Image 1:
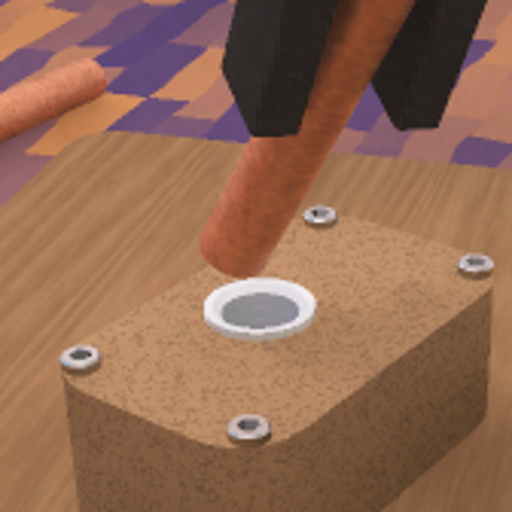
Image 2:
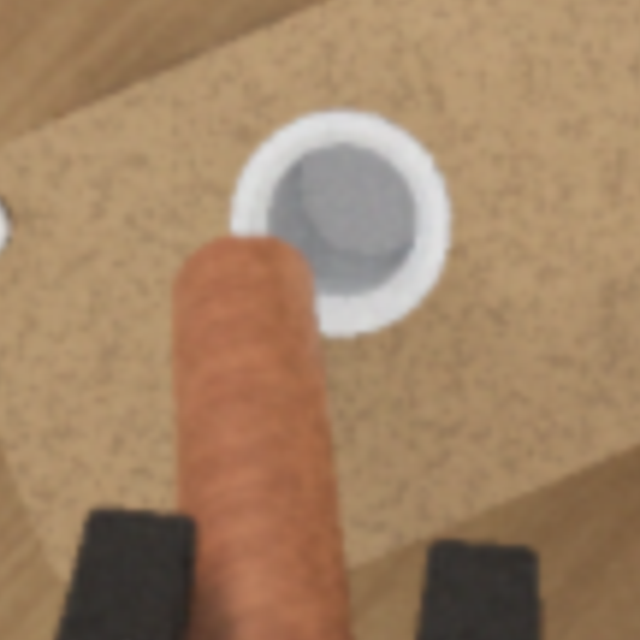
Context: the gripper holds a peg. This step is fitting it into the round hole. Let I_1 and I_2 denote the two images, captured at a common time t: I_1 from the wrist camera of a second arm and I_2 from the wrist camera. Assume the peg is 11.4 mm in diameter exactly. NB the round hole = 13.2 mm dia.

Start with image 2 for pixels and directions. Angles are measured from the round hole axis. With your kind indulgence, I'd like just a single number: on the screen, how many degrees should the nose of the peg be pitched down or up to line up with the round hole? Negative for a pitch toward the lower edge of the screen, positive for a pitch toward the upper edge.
-26°
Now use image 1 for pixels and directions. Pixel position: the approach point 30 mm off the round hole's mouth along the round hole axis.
[253, 137]
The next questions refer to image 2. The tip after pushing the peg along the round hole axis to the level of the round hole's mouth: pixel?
[272, 256]
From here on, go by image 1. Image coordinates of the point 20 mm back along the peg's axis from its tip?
[280, 163]
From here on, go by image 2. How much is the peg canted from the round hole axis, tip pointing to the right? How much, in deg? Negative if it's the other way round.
-13
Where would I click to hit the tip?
[243, 291]
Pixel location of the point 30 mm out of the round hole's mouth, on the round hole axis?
[277, 308]
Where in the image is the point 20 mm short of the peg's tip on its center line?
[255, 473]
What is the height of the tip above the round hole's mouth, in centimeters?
1.3
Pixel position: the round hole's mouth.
[340, 223]
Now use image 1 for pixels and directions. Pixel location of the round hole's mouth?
[259, 304]
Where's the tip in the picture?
[232, 251]
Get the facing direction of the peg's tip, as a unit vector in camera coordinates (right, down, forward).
[-0.41, 0.62, 0.67]
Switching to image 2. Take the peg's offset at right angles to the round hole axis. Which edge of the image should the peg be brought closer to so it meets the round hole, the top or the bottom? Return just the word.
top
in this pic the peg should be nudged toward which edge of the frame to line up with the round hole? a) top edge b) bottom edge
a
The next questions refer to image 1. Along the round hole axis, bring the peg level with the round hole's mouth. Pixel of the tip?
[236, 321]
